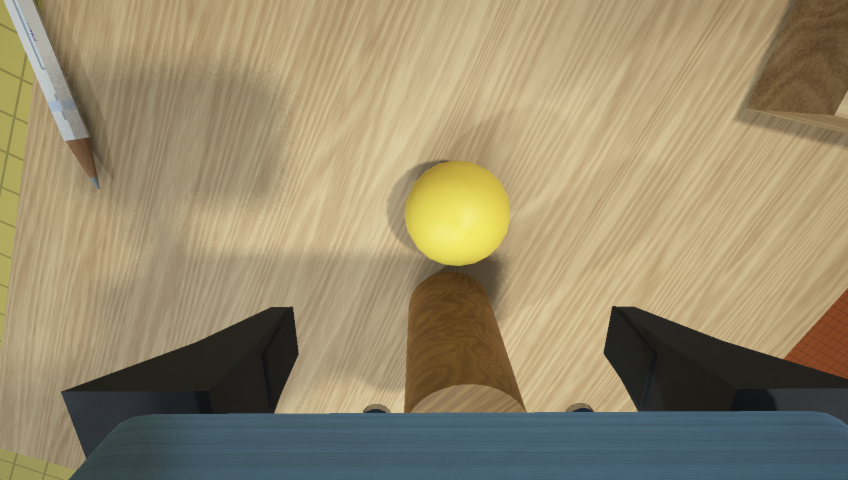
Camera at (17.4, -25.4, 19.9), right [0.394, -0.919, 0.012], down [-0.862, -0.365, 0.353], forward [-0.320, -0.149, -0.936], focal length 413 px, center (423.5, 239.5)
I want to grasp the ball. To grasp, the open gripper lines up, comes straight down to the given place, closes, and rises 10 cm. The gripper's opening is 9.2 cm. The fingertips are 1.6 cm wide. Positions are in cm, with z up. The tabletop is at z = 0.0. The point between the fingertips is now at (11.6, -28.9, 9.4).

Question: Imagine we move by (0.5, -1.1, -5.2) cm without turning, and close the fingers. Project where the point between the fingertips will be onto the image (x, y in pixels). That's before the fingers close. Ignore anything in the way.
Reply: (471, 258)

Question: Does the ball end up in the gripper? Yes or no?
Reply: No

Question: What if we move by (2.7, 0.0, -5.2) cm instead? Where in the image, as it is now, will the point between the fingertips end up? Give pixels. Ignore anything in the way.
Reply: (470, 202)

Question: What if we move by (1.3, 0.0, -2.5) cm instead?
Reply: (462, 259)

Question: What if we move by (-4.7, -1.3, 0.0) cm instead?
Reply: (428, 453)
